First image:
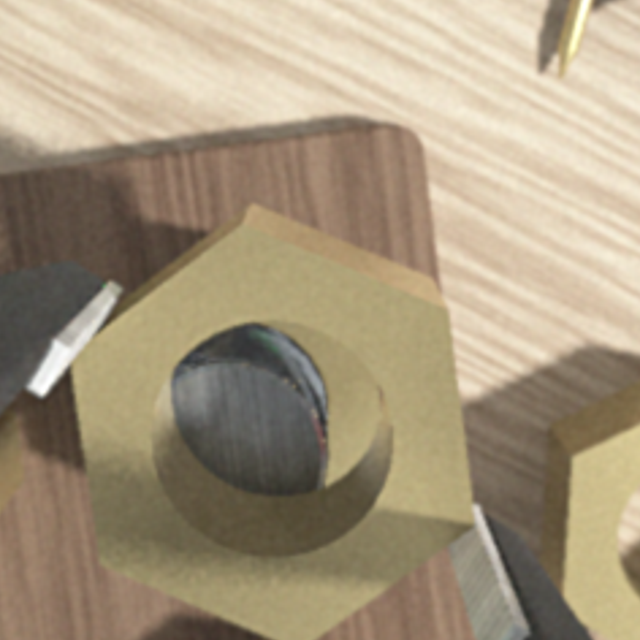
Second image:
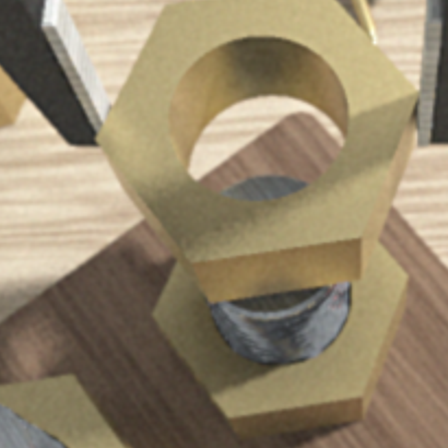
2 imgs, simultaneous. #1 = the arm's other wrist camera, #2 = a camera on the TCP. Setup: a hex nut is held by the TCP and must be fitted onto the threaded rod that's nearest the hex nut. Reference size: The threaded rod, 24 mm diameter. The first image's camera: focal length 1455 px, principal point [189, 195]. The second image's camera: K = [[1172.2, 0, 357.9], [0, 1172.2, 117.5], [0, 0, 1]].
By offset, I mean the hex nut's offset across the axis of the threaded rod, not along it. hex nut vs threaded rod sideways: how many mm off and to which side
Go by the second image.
3 mm, right

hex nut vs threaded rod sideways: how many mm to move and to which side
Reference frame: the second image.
3 mm, left

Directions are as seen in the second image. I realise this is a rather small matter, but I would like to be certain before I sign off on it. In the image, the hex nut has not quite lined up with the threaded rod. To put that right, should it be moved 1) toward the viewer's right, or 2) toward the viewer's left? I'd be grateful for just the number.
2

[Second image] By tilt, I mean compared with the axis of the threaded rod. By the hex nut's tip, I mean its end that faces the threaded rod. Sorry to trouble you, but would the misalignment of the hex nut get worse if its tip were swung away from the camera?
Yes

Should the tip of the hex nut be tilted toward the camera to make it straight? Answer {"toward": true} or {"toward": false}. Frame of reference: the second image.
{"toward": true}

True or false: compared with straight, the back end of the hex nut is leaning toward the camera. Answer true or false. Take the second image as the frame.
true

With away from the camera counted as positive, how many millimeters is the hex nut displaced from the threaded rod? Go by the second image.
10 mm

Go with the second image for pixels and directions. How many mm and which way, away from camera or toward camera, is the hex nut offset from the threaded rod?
10 mm away from the camera.
